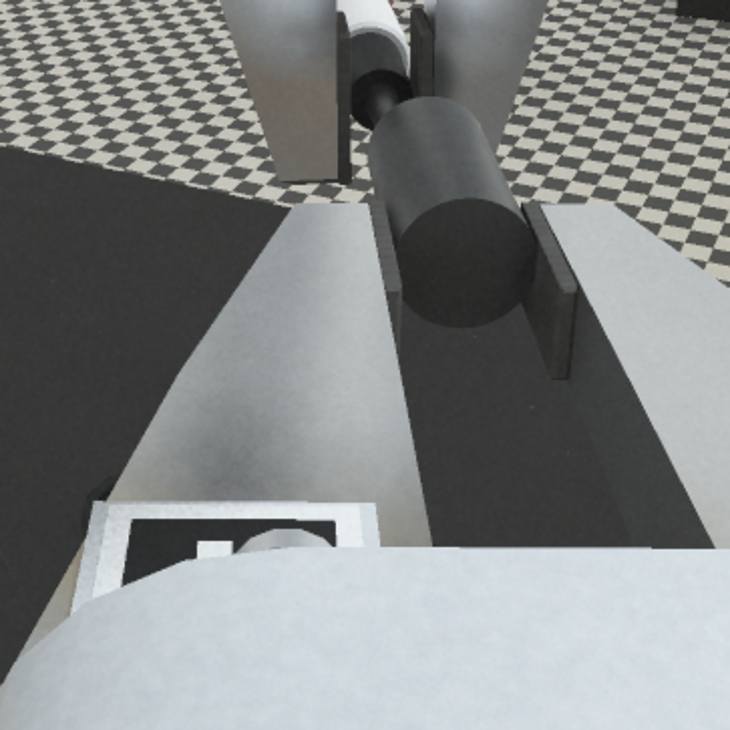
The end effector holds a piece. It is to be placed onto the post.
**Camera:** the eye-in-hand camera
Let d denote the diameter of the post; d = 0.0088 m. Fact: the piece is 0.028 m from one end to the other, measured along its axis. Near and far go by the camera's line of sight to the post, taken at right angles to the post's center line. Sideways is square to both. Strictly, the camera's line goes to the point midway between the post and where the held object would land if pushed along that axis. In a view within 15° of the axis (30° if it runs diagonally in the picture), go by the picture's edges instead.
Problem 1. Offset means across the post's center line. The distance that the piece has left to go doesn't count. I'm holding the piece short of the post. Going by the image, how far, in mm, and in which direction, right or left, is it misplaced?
2.9 mm, right
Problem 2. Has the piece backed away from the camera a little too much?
Yes
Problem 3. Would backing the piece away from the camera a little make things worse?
Yes
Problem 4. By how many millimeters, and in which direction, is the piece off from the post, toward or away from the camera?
2.0 mm away from the camera
